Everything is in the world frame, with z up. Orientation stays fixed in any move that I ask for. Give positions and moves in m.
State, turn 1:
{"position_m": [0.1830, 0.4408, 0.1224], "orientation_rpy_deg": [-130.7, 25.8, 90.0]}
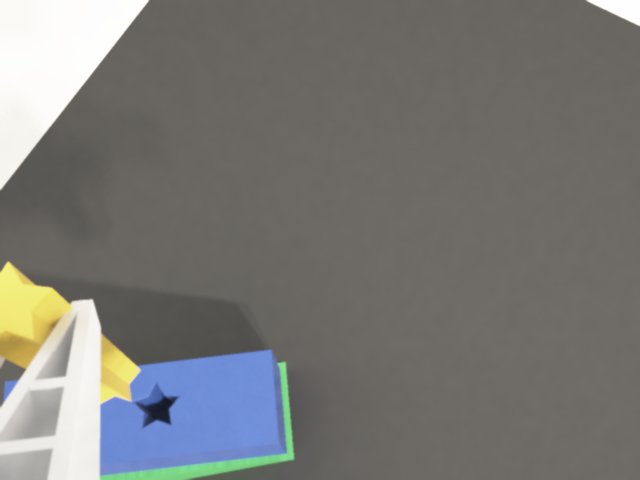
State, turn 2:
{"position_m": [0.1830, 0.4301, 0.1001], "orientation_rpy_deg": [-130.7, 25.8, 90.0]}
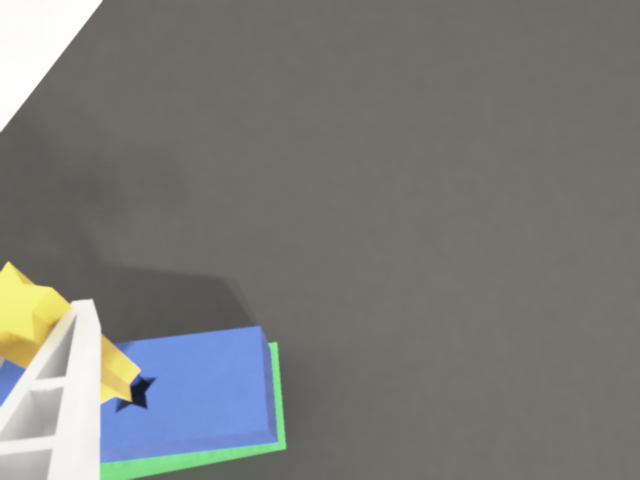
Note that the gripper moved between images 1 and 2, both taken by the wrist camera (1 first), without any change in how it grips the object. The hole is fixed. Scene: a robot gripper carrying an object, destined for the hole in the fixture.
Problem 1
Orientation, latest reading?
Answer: [-130.7, 25.8, 90.0]

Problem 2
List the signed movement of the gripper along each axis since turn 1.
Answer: [0.0000, -0.0107, -0.0223]
